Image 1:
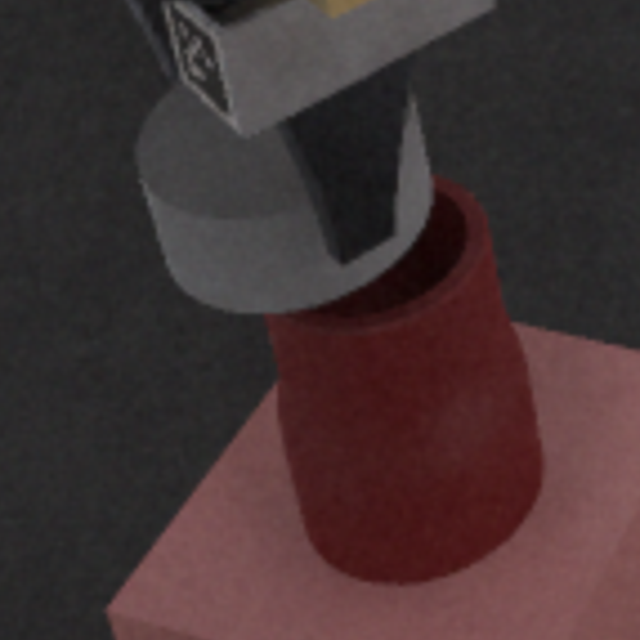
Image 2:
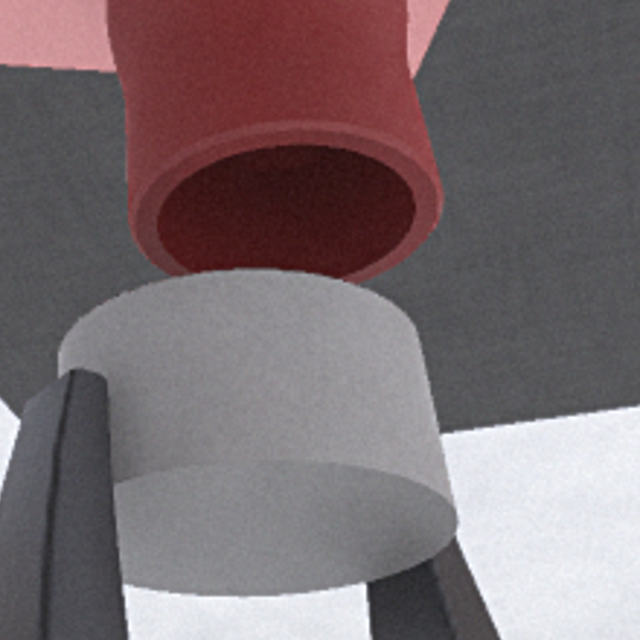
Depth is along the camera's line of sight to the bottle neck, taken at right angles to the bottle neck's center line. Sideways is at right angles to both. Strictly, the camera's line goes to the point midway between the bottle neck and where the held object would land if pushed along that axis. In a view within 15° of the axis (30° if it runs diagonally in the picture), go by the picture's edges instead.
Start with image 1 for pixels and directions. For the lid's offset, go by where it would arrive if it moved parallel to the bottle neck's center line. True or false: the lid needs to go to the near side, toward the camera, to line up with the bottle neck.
False
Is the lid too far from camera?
No
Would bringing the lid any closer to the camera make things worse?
Yes
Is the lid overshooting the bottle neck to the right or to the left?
left
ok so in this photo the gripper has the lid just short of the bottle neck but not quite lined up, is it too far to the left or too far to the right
too far to the left
